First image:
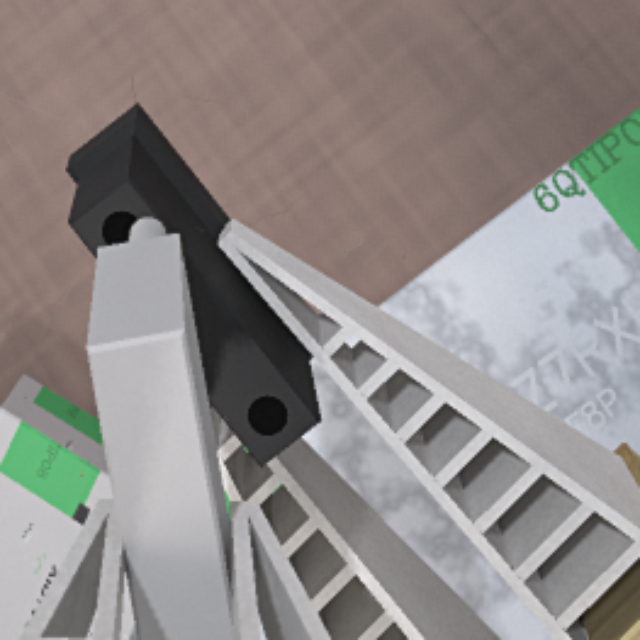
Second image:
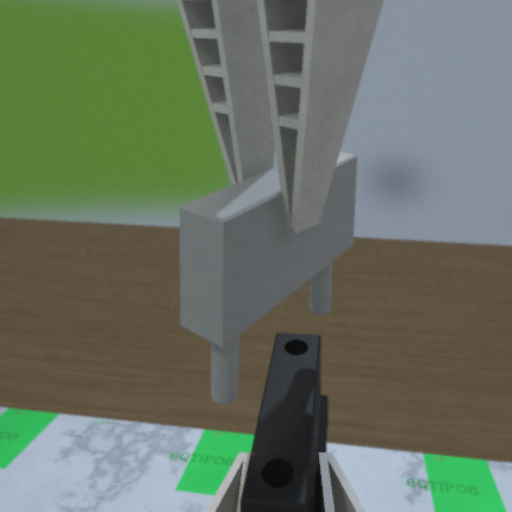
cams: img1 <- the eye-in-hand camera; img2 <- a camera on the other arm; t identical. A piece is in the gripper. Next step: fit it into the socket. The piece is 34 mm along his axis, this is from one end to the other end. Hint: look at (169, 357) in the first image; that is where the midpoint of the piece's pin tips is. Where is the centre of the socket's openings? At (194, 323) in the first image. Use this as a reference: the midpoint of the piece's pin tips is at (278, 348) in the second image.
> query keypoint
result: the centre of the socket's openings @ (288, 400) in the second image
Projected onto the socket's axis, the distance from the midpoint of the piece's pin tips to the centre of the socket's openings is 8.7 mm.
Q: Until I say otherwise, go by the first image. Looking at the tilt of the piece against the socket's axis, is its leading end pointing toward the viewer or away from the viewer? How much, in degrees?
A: away, 1°
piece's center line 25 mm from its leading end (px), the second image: (281, 222)
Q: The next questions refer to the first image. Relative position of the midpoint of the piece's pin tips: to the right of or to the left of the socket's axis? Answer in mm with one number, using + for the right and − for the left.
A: -3.1
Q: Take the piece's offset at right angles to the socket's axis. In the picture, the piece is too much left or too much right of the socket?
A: Too much left
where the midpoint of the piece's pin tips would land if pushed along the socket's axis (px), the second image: (279, 390)
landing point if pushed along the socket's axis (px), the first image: (170, 318)
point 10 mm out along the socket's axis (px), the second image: (287, 351)
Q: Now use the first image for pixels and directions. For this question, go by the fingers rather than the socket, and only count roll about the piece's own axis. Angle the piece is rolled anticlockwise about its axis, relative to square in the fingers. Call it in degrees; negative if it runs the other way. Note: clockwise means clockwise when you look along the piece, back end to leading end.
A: 11
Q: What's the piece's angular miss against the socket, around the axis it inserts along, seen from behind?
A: 28 degrees clockwise
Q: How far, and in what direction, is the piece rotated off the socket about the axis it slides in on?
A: 28 degrees clockwise
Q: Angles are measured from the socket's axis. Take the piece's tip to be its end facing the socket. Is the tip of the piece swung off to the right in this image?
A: No.
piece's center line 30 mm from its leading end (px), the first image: (175, 541)
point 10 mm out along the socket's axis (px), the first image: (195, 369)
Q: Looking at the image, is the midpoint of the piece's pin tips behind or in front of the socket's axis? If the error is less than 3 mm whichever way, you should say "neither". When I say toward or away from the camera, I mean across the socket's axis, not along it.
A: neither
